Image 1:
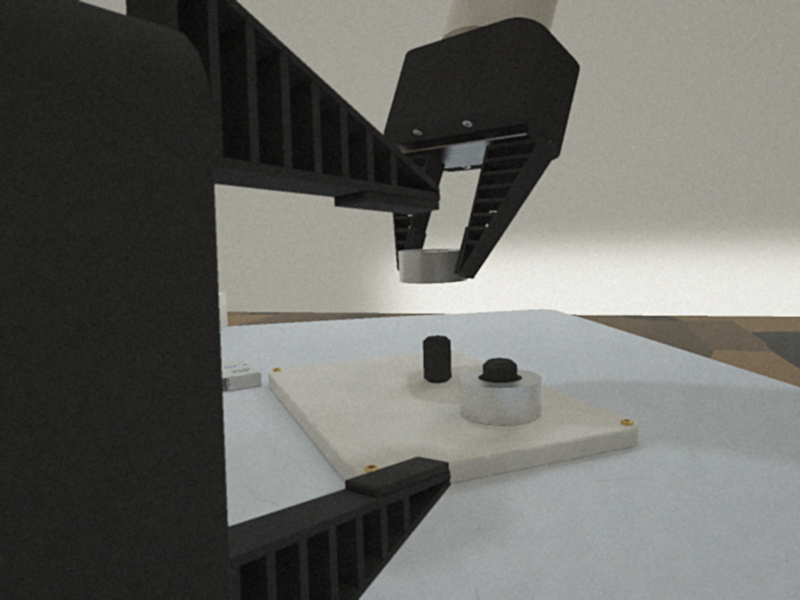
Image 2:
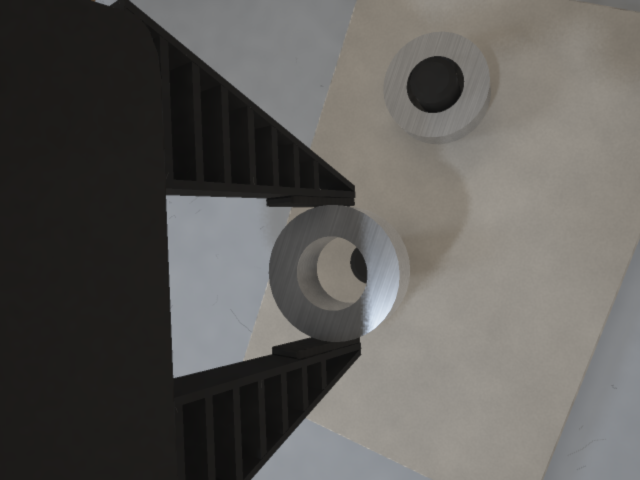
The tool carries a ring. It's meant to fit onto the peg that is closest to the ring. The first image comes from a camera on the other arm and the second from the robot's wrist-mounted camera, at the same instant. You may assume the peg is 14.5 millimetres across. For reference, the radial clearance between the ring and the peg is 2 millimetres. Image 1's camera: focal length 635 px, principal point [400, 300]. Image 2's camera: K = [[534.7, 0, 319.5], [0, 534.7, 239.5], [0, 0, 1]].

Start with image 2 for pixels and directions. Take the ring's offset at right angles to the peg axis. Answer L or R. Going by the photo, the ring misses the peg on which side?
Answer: R

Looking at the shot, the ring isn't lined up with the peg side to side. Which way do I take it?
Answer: Left
